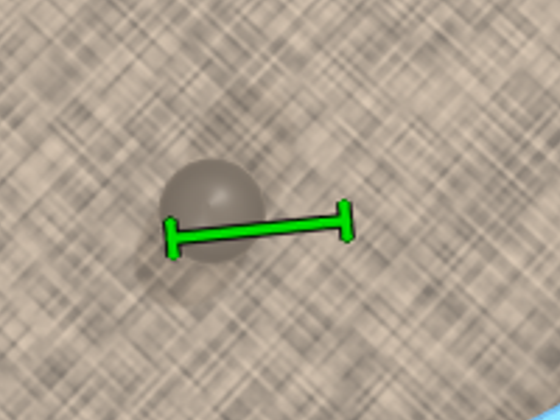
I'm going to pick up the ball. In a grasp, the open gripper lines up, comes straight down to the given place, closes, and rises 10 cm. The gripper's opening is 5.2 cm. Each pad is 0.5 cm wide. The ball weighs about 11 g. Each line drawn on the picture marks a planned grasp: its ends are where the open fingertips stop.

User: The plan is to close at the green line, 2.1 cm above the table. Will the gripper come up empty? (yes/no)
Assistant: yes
